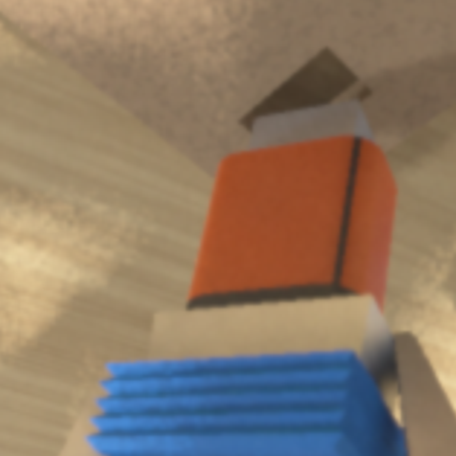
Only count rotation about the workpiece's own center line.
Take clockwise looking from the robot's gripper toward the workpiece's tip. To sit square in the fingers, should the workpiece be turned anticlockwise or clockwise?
clockwise
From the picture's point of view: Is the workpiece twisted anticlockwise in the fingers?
yes
